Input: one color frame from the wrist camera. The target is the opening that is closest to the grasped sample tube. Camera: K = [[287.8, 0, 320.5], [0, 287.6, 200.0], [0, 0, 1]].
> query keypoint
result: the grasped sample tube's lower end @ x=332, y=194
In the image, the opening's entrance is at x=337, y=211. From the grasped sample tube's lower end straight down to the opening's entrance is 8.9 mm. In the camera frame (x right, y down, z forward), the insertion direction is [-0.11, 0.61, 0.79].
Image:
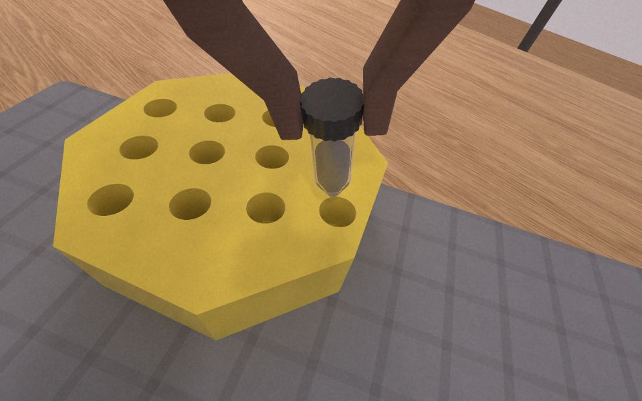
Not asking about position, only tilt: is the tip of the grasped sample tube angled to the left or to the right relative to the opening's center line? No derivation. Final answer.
right
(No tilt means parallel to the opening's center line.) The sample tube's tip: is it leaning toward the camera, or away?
away
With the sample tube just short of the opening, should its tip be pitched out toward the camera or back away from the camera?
Out toward the camera
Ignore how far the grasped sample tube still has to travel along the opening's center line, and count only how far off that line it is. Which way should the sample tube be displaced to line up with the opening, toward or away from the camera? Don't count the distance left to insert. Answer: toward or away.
toward
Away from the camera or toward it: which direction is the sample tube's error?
Away from the camera.
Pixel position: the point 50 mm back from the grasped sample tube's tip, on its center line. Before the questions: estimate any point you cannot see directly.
x=332, y=141
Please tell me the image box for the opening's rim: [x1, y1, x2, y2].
[319, 196, 356, 227]
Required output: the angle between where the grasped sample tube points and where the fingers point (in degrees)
4°
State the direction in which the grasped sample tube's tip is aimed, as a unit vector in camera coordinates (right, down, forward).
[0.04, 0.51, 0.86]
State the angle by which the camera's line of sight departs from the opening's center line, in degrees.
37°
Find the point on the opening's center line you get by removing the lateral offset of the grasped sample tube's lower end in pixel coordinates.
x=340, y=203
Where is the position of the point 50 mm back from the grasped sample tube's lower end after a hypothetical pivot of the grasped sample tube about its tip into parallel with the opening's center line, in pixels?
x=347, y=132
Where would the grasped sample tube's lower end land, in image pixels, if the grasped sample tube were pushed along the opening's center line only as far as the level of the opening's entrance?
x=330, y=202
